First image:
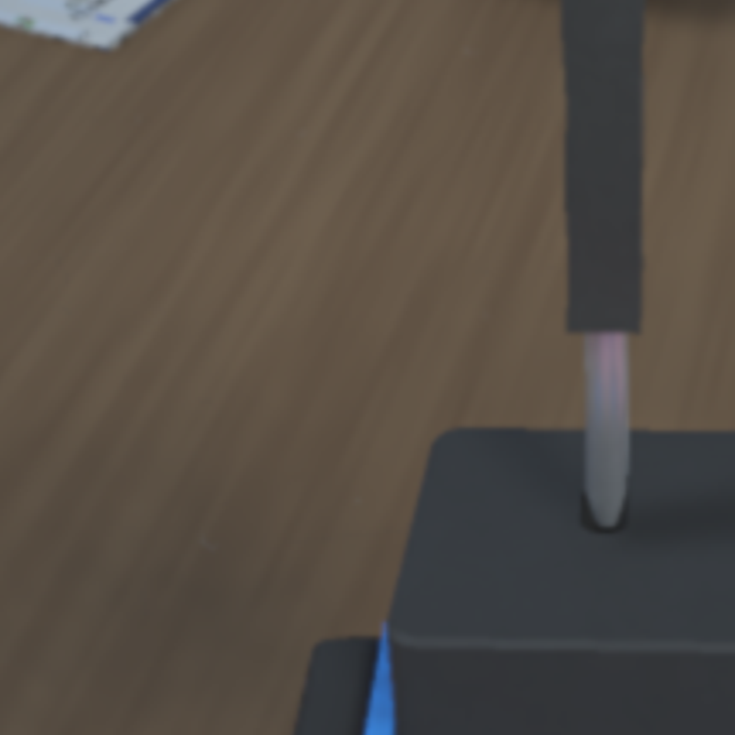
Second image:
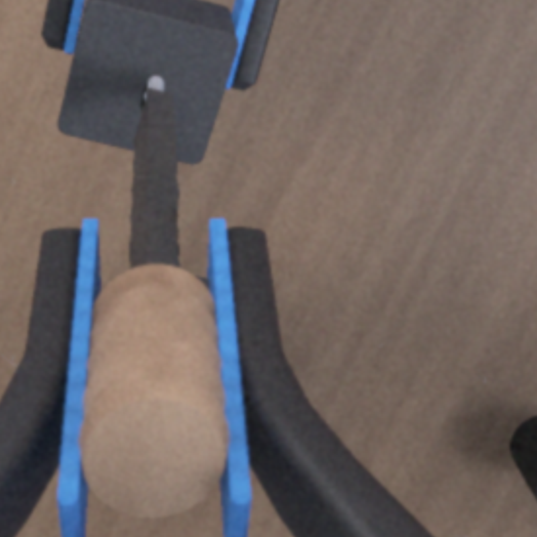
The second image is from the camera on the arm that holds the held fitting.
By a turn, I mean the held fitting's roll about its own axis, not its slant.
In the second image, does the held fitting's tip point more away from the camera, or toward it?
away

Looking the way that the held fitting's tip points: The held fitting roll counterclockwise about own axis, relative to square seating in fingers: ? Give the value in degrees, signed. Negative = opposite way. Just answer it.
-15
